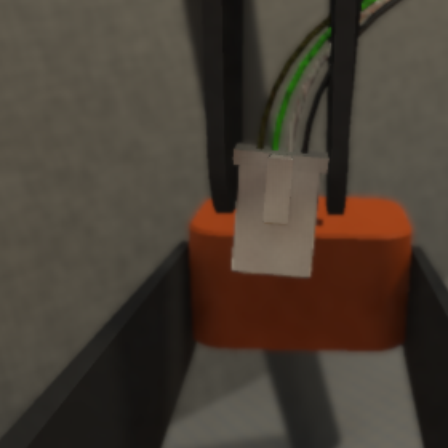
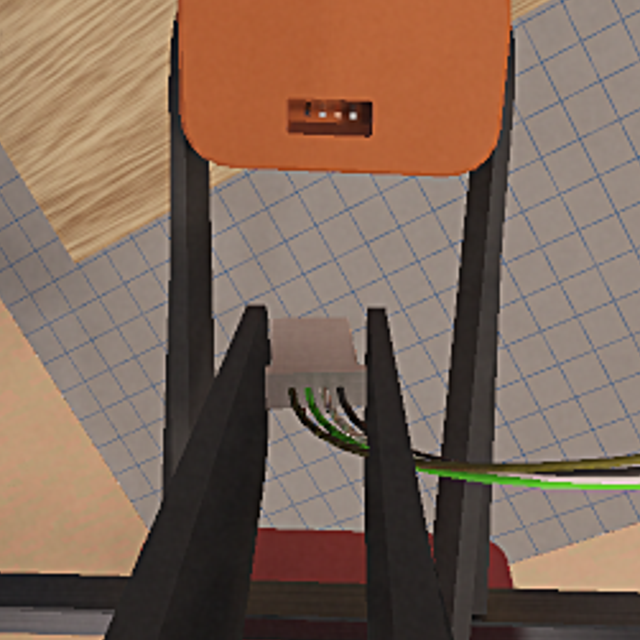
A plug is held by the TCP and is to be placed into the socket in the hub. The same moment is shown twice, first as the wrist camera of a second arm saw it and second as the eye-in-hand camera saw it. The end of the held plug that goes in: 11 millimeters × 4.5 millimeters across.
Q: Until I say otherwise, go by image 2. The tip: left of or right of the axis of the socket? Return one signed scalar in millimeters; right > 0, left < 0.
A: -0.1
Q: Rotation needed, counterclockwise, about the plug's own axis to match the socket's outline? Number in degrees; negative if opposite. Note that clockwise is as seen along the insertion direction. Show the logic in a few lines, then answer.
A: Across its tip, its midline runs from [270, 332] to [349, 330]
Matched to the socket, that would run from [270, 331] to [349, 331]
So it's rolled about 1° counterclockwise
Answer: -1
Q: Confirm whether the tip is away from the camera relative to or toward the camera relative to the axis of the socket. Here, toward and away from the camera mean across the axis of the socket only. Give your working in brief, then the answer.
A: Image 2: tip at [309, 331], socket at [329, 117]
Image 1: tip at [271, 270], socket at [292, 221]
Let g be the gap along the axis, d the offset away from image 2's camera, and s the offset to the right in image 2
s ≈ -0.1 mm
In image 2 it looks 29.5 mm out along the axis: 0.23 g + 0.97 d = 29.5
In image 1 it looks -6.9 mm out along the axis: 0.96 g - 0.28 d - 0.03 s = -6.9
Solving: g = 1.6 mm, d = 30.0 mm
Answer: away
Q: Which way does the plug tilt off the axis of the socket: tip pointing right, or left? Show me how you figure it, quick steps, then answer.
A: Tip at [309, 331]
10 mm back along its center line: [313, 363]
If it were straight, that would be at [306, 363]
The difference has a component of 6.3 px right
At about 7.64 px/mm, that's 6.3 / 7.64 = 0.8 mm
Its tail end leans asin(0.8 / 10) = 5° that way, so its tip points left
Answer: left
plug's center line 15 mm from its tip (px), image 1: [280, 167]
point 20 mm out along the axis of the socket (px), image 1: [293, 114]
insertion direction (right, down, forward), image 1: [-0.02, 0.96, 0.29]
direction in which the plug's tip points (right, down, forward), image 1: [-0.10, 0.95, 0.29]
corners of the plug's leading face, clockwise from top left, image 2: [270, 317], [349, 316], [348, 345], [270, 346]
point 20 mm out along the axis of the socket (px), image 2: [326, 160]
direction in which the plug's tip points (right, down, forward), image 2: [-0.09, -0.41, 0.91]
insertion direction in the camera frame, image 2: [-0.01, -0.41, 0.91]
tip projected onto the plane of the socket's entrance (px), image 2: [310, 326]
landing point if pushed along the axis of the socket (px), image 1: [271, 281]
